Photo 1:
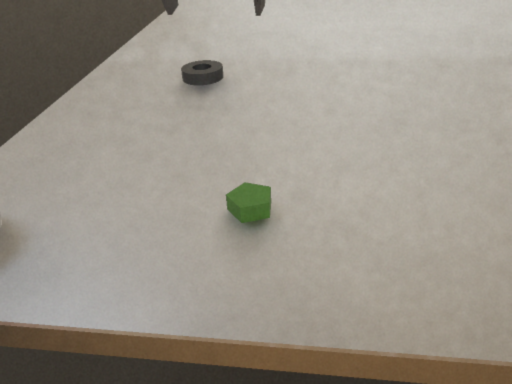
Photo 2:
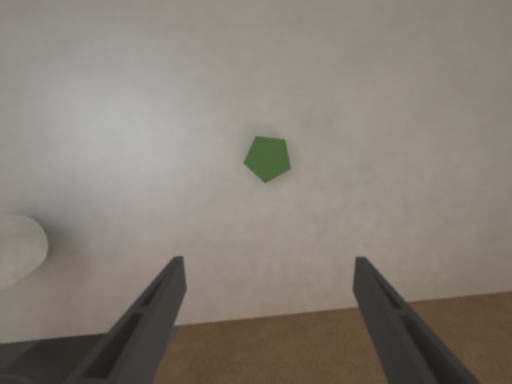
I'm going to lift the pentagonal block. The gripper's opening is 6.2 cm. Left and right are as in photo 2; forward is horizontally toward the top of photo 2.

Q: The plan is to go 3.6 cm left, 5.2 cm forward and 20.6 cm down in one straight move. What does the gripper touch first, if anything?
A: The pentagonal block
